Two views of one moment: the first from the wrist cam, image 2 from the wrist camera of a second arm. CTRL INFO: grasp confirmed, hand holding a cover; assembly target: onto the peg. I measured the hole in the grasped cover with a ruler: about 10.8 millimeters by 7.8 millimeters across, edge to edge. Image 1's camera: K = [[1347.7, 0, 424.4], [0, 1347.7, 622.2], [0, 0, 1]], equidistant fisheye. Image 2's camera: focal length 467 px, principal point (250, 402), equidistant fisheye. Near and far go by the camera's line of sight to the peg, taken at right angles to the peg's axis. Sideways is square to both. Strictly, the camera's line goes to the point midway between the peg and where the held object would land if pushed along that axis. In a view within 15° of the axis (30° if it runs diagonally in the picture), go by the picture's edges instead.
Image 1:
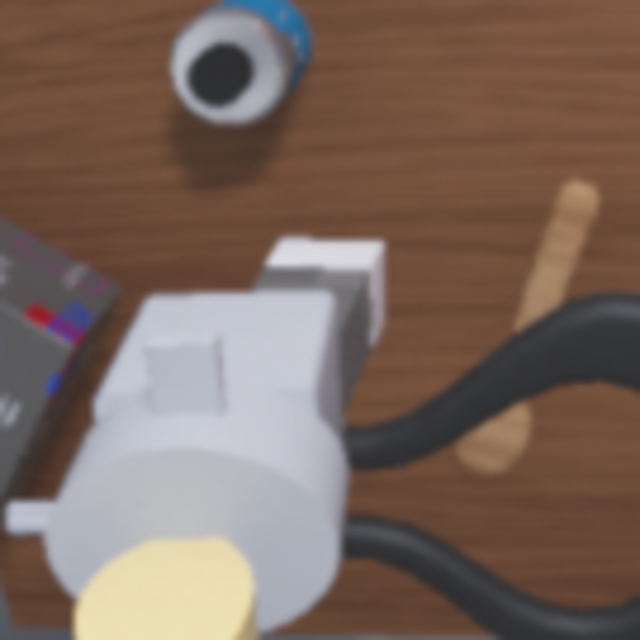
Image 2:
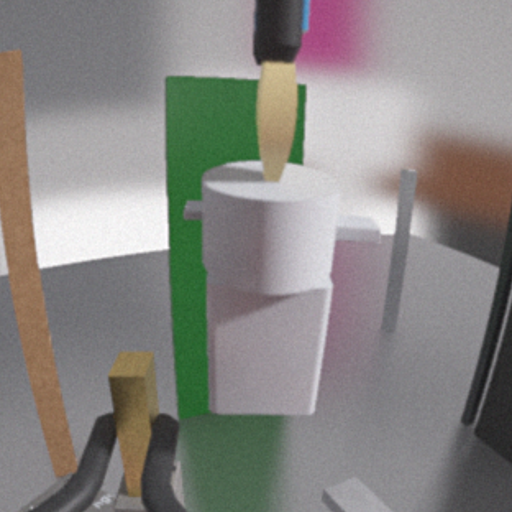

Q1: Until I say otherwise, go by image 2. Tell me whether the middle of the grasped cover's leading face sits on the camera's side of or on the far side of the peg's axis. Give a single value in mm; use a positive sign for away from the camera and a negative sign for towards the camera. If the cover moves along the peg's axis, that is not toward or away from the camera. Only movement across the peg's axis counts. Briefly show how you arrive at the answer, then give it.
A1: Image 2: leading end at (259, 377), peg at (131, 363)
Image 1: leading end at (244, 366), peg at (195, 549)
Let g be the gap along the axis, d the offset away from image 2's camera, and s the offset to the right in image 2
s ≈ 23.6 mm
In image 2 it looks -5.1 mm out along the axis: 0.89 g + 0.46 d - 0.07 s = -5.1
In image 1 it looks -4.0 mm across the axis (right is positive): -0.82 d - 0.57 s = -4.0
Solving: g = 2.1 mm, d = -11.5 mm
So: -11.5

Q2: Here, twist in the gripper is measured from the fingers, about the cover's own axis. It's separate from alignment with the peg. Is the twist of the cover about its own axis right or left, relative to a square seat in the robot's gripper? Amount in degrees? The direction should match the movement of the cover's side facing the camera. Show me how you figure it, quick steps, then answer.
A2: Across its leading end, its midline runs from (211, 377) to (307, 378)
Square in the fingers, that would run from (211, 376) to (307, 379)
So it's rolled about 1° right
So: 1° right

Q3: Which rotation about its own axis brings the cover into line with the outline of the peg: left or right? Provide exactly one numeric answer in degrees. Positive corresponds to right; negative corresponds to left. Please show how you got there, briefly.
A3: Across its leading end, its midline runs from (211, 377) to (307, 378)
Matched to the peg, that would run from (211, 376) to (307, 379)
So it's rolled about 1° right
So: -1

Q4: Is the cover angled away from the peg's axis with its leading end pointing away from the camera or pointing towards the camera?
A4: Away

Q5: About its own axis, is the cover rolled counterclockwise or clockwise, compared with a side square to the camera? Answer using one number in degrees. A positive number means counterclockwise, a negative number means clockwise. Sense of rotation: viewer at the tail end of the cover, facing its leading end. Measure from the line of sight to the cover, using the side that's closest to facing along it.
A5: 4
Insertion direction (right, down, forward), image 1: [0.14, -0.59, 0.79]
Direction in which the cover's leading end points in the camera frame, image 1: [0.02, -0.59, 0.81]
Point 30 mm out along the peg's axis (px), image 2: (118, 209)
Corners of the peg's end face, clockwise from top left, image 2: (120, 351), (153, 351), (144, 376), (107, 375)
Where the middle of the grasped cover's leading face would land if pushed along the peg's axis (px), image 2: (259, 387)
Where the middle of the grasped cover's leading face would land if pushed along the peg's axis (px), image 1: (249, 358)

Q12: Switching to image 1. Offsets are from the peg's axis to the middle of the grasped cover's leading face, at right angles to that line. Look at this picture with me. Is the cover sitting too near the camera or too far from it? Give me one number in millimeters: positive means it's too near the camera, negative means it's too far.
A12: +25.8 mm

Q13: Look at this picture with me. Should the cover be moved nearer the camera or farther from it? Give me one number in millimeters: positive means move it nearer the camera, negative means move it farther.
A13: -25.8 mm
